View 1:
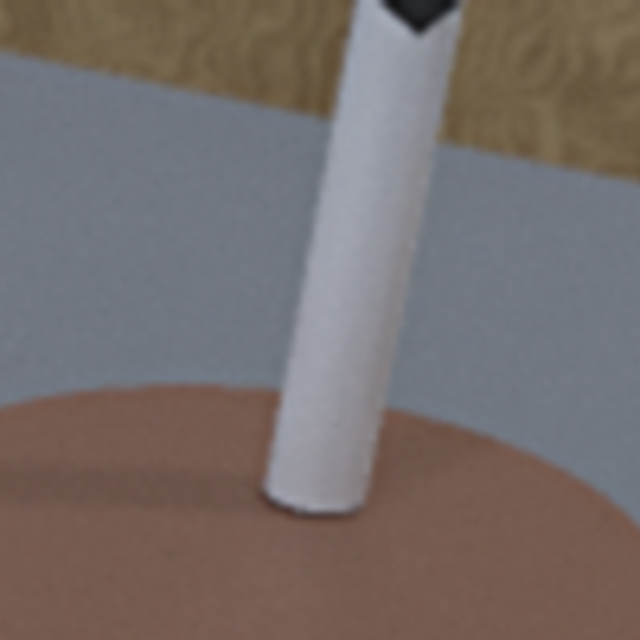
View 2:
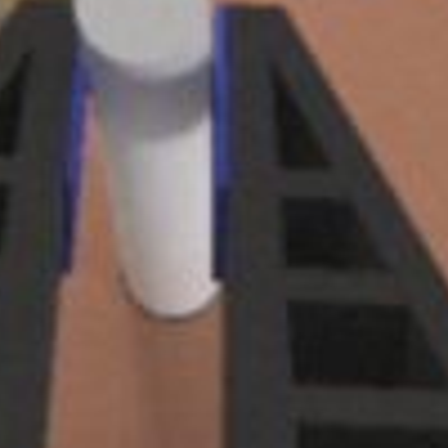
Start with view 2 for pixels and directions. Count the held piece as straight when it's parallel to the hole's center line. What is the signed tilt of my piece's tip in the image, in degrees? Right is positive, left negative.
3°

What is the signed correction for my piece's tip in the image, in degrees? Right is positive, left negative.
-3°

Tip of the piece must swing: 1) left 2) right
1
